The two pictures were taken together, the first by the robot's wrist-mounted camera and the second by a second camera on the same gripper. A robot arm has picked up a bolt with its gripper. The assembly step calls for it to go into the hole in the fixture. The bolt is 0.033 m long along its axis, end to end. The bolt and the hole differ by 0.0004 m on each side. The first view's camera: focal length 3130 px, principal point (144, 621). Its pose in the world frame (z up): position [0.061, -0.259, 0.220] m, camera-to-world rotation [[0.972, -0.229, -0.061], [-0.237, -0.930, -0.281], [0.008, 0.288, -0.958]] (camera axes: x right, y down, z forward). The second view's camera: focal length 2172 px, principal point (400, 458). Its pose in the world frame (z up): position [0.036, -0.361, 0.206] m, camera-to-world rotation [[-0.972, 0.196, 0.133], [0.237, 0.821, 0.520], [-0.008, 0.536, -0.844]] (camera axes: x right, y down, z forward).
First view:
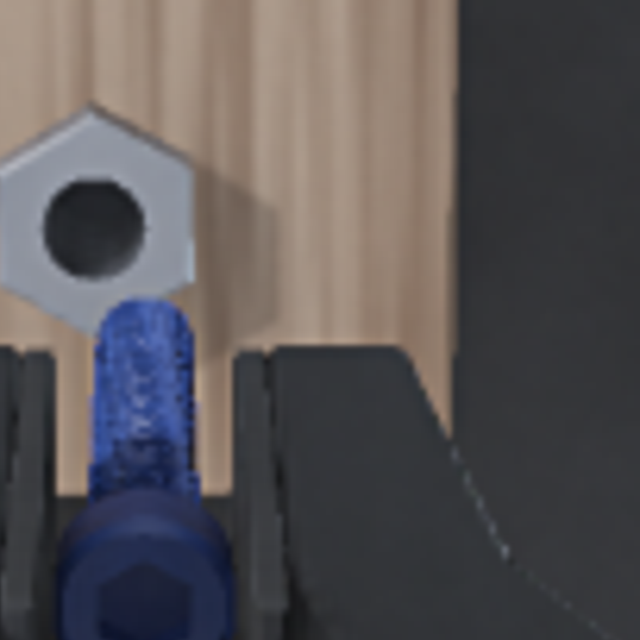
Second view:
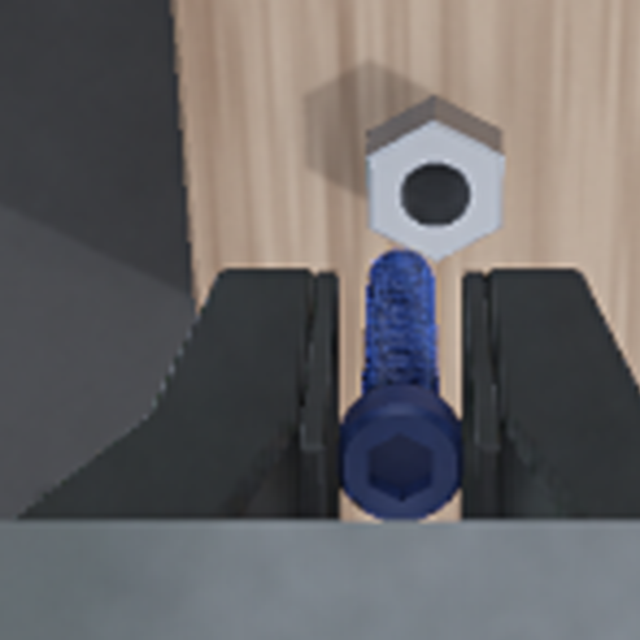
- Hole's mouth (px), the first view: (94, 229)
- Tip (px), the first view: (144, 341)
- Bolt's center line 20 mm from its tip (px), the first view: (144, 492)
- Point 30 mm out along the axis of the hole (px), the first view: (89, 337)
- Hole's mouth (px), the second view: (435, 195)
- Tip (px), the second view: (400, 279)
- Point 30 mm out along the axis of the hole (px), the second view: (437, 382)
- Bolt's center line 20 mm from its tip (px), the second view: (400, 384)
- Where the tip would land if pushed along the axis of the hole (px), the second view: (402, 167)
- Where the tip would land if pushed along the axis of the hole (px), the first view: (141, 271)
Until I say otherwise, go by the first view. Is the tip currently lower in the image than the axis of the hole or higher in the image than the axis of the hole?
Lower
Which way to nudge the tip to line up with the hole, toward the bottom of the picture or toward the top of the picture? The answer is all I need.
Up
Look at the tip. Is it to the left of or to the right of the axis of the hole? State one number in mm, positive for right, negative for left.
+3
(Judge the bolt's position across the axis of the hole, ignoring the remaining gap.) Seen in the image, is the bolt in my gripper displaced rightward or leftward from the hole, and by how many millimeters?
Rightward, 3 mm
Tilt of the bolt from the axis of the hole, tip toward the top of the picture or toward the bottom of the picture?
Up
